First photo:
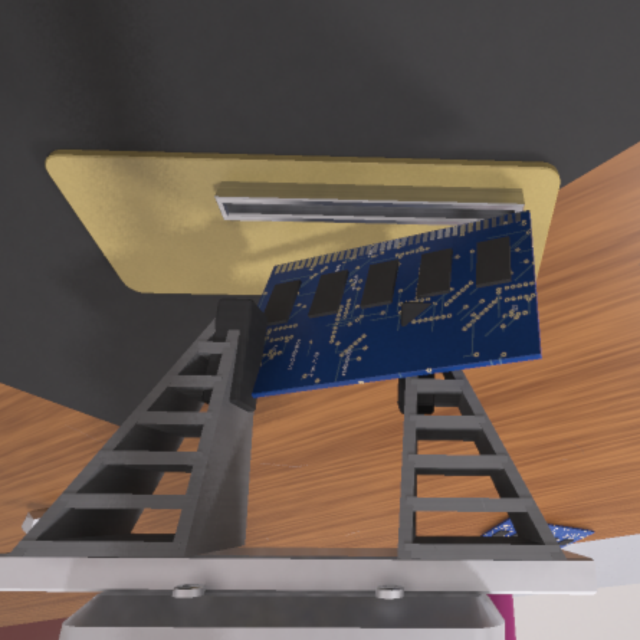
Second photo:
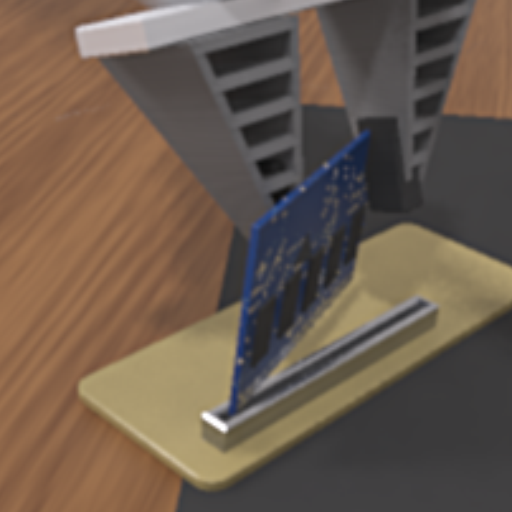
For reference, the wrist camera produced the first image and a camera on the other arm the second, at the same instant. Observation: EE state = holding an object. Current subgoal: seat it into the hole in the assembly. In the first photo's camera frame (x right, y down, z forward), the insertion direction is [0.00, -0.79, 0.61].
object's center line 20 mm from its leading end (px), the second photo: (309,267)
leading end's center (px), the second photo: (297,340)
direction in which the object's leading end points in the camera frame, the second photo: [-0.10, 0.84, 0.53]

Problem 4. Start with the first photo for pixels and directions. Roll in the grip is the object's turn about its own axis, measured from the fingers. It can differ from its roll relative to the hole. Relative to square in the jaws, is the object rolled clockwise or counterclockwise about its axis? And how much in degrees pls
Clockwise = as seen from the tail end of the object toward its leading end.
19° counterclockwise
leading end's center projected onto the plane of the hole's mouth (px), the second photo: (296,351)
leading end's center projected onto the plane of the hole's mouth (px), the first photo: (394,233)
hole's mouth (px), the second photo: (330,354)
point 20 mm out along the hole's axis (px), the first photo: (364,266)
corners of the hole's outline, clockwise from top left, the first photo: (226,204), (514,211), (512,221), (229,214)
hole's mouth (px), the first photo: (371,213)
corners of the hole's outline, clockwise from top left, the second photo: (216,413), (418,299), (427,304), (226,420)
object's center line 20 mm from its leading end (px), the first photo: (382,294)
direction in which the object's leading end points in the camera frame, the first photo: [0.06, -0.77, 0.64]

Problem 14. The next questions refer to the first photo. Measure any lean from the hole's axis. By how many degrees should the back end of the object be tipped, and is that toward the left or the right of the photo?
4°, toward the right.

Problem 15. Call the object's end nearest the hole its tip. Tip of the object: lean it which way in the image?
Left
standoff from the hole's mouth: 3.3 mm
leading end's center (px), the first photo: (393,241)

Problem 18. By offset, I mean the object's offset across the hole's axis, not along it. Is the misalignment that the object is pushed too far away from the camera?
Yes

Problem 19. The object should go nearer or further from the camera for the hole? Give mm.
Nearer, 5.6 mm.

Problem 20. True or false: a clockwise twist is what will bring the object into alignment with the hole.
True
